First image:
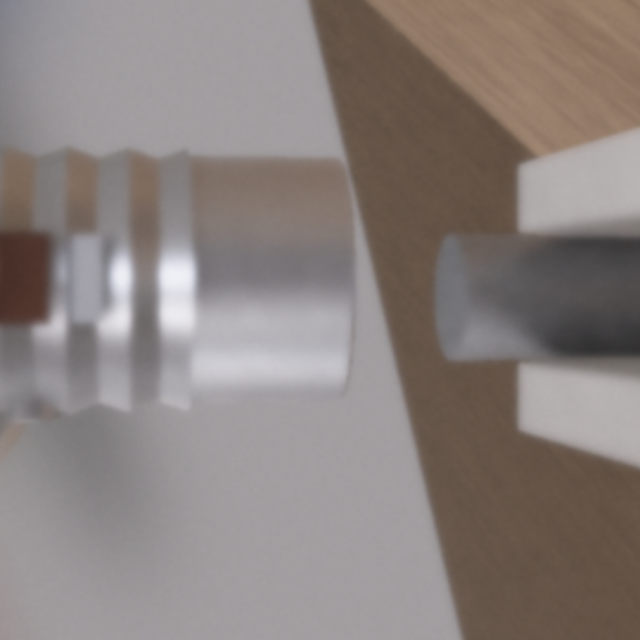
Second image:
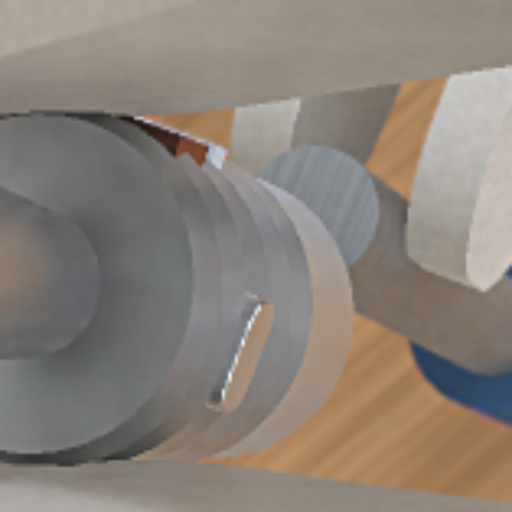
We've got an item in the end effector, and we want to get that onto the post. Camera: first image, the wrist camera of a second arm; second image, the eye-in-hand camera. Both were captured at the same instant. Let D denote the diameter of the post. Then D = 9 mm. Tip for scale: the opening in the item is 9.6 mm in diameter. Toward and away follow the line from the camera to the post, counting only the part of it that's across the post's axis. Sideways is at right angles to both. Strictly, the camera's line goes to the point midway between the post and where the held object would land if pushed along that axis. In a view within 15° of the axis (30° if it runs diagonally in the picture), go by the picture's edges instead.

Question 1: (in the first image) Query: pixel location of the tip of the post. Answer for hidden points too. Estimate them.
(450, 297)

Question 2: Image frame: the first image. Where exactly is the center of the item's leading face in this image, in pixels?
(340, 278)

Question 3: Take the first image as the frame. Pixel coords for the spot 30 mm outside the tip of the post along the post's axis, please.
(9, 297)

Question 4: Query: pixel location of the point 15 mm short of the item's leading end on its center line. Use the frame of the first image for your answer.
(134, 279)

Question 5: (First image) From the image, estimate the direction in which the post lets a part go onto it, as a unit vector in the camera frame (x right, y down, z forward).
[0.95, 0.00, 0.32]

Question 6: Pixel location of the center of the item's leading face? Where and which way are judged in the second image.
(213, 315)

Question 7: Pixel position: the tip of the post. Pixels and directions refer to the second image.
(310, 212)

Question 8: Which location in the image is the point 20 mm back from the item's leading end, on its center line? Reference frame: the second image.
(100, 295)

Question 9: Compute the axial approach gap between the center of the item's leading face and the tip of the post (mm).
6

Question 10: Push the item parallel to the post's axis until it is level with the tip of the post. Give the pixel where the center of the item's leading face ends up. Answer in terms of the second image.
(242, 327)

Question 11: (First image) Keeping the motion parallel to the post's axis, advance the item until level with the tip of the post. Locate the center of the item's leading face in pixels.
(421, 279)

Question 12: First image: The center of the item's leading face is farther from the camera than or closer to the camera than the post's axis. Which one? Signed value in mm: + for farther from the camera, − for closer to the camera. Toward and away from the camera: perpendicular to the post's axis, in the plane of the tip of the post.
9

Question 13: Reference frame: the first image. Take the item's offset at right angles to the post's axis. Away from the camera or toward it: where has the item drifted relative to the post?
Away from it

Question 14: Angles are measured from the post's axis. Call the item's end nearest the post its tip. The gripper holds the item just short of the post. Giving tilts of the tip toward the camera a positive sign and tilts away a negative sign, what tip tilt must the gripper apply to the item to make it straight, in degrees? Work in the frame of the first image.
-4°

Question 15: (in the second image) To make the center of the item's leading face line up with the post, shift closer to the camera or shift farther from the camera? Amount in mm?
0 mm

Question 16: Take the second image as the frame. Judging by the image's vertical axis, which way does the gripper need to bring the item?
Up

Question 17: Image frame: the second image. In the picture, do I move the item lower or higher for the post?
Move it higher in the picture.
